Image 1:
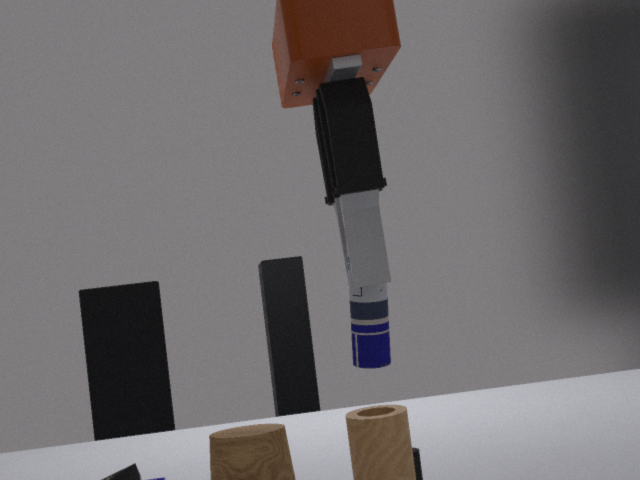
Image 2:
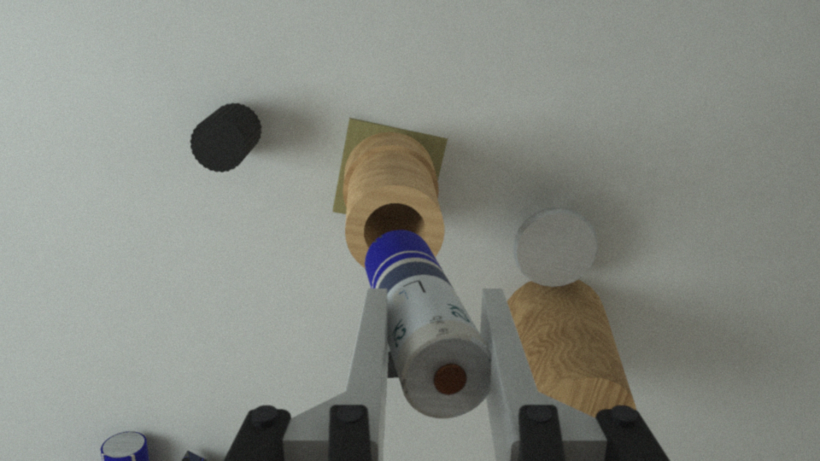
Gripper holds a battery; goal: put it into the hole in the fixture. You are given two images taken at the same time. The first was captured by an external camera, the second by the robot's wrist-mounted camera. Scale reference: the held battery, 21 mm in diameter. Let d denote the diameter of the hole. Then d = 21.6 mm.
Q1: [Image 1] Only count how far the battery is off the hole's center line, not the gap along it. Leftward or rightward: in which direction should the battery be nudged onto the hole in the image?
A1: Leftward
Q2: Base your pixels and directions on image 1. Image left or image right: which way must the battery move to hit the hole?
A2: Image left
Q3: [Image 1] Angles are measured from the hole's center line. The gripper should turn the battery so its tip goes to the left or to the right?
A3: So the tip goes to the right.
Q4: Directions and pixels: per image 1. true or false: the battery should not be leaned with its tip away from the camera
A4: true
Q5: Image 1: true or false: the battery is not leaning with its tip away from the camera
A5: false
